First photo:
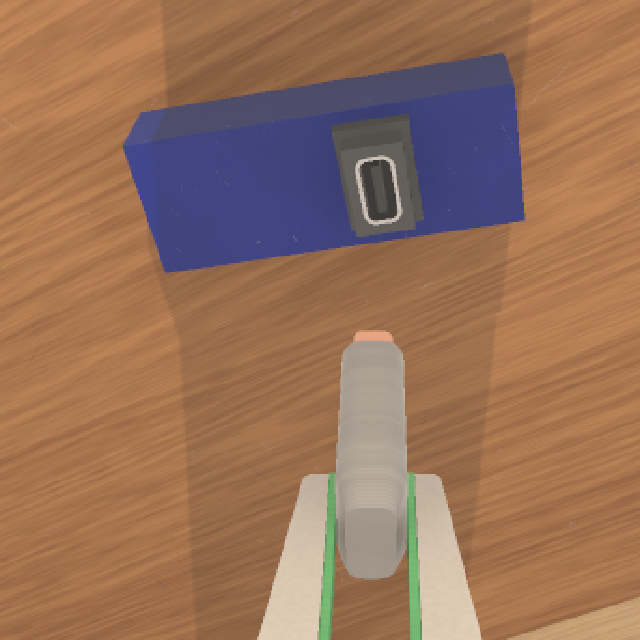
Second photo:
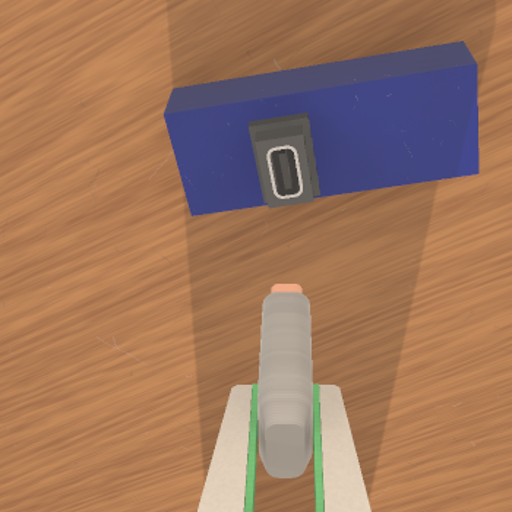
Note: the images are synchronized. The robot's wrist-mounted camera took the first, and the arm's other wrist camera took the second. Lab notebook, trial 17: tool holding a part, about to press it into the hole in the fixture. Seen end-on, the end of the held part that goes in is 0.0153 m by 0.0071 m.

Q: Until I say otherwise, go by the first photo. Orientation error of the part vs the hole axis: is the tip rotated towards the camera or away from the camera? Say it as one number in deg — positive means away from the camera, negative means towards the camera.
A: 0.1
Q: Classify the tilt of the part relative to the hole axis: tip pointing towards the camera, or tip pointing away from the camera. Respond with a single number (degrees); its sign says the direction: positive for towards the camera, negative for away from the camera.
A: -0.1
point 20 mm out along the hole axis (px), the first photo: (378, 228)
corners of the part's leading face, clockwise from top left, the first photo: (353, 330), (393, 330), (392, 398), (354, 398)
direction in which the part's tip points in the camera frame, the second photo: [0.00, -0.60, 0.80]
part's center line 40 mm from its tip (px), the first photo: (371, 517)
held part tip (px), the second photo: (286, 309)
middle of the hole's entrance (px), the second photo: (285, 172)
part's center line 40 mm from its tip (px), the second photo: (285, 430)
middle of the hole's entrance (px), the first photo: (378, 190)
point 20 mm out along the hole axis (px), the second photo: (284, 202)
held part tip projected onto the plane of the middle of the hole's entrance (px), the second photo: (288, 172)
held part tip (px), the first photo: (373, 365)
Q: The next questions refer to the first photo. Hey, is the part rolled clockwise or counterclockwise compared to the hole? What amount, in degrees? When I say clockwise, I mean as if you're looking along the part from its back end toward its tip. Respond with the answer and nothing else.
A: clockwise, 9.3°
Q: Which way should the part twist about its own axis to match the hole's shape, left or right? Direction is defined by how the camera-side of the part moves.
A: left
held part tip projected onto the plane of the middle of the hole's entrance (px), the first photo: (375, 191)
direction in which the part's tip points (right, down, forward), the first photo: [0.00, -0.60, 0.80]
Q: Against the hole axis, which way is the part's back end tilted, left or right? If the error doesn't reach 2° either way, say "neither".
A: neither
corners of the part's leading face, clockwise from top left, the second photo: (271, 282), (302, 282), (301, 335), (272, 335)
